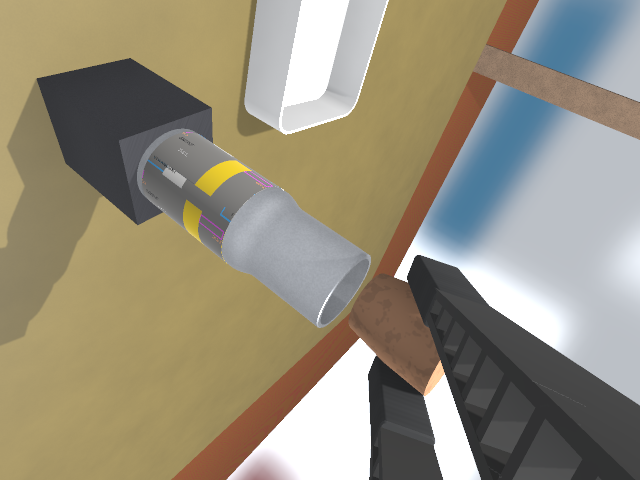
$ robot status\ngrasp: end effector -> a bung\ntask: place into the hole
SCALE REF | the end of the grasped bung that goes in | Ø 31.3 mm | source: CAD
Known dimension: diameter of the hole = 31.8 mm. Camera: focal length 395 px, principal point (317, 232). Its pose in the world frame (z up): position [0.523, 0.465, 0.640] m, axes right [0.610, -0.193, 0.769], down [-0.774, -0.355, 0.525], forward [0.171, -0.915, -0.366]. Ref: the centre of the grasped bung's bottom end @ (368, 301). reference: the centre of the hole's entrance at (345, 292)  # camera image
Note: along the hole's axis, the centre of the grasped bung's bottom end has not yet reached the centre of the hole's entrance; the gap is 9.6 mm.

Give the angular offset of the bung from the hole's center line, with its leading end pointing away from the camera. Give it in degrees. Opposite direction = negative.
9
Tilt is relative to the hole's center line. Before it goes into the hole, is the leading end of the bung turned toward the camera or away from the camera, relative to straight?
away
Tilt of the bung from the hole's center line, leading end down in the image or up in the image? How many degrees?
Down, 2°
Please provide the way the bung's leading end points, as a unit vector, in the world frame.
[-0.02, -0.16, -0.99]
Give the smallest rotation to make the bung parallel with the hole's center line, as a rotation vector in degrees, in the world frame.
[9, -1, 0]
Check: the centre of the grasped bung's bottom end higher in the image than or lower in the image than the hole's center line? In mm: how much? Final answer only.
Higher, 2.5 mm
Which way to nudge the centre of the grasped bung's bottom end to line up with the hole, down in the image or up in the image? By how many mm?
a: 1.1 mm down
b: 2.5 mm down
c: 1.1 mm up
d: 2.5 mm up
b
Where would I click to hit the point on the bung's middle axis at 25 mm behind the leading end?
(424, 337)
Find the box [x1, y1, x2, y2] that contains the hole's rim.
[320, 259, 369, 324]
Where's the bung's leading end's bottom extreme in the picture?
(351, 327)
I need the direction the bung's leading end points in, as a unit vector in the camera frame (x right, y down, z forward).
[-0.74, -0.44, 0.51]
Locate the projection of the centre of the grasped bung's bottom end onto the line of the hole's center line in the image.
(365, 306)
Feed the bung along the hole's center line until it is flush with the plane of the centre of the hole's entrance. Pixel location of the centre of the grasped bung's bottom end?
(349, 287)
